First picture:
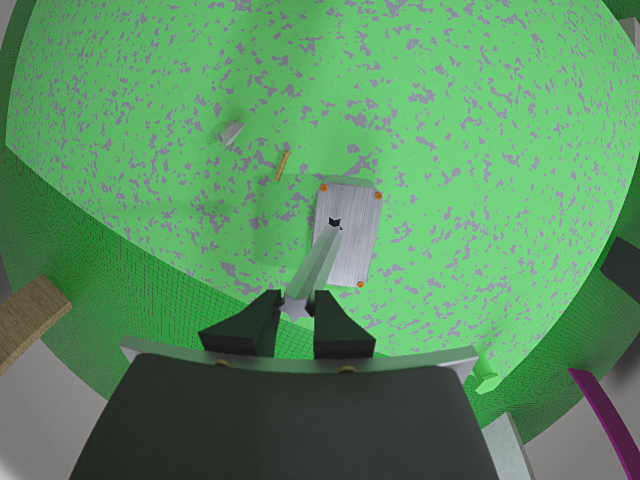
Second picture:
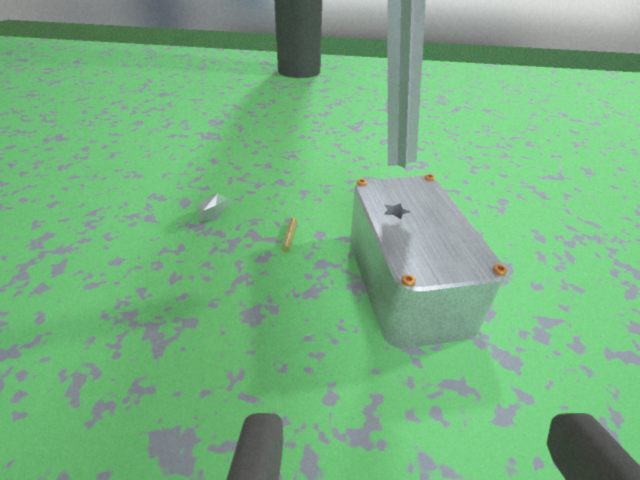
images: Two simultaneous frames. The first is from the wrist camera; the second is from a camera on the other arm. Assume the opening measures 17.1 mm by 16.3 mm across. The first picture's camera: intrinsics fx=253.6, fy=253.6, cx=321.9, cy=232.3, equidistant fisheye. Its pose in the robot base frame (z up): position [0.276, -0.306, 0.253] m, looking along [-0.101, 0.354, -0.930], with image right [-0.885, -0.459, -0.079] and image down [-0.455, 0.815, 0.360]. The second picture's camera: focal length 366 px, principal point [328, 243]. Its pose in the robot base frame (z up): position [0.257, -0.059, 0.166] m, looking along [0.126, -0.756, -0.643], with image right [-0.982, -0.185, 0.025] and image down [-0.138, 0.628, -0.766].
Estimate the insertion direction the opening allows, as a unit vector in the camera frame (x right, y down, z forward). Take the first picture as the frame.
[0.08, -0.36, 0.93]

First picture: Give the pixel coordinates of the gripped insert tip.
[332, 232]

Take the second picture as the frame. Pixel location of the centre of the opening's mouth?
[395, 210]

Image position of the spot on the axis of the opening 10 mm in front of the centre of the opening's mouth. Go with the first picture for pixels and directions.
[333, 229]

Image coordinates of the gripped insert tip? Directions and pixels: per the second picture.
[400, 161]

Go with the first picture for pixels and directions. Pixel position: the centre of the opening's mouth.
[333, 225]

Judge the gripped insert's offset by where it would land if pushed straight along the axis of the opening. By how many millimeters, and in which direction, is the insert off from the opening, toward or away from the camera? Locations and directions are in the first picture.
4.5 mm toward the camera

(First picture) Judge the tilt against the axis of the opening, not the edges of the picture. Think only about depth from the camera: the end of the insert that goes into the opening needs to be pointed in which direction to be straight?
Toward the camera

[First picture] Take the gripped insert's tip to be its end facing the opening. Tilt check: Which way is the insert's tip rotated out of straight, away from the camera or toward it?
The tip is rotated 2° away from the camera.

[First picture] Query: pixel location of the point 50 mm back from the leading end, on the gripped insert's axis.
[319, 260]

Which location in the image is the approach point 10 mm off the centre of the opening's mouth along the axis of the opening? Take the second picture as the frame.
[398, 195]

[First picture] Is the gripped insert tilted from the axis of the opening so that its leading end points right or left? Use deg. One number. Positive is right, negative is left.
+7

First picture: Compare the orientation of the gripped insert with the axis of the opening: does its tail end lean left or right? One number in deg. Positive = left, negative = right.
+7

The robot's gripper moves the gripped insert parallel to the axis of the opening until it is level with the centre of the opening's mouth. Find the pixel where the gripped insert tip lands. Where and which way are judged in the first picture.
[334, 220]

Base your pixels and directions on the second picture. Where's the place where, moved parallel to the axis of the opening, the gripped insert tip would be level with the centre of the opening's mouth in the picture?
[393, 206]
